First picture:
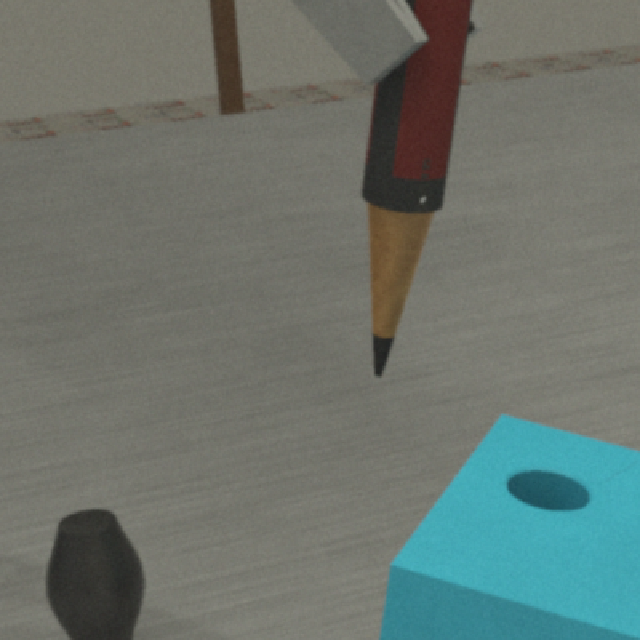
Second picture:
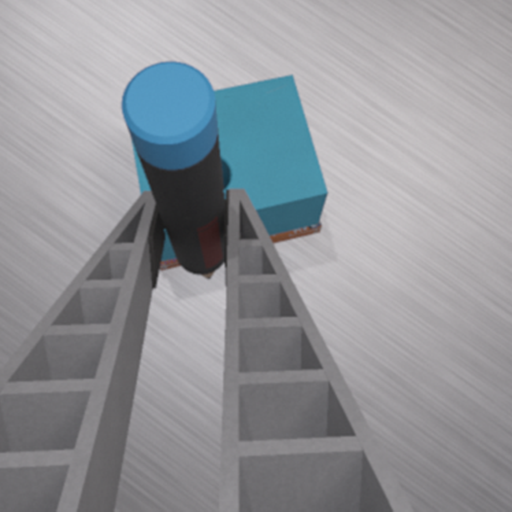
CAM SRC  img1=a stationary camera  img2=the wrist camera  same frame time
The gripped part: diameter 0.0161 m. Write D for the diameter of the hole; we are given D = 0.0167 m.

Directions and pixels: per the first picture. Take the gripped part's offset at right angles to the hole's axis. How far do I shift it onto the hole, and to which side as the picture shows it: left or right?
37.6 mm to the right
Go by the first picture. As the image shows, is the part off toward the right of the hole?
No
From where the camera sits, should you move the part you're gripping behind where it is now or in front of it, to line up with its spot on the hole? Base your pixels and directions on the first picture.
In front
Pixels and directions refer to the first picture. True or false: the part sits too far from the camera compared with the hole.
True
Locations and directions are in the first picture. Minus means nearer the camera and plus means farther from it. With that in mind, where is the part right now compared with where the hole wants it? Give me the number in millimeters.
+17.4 mm
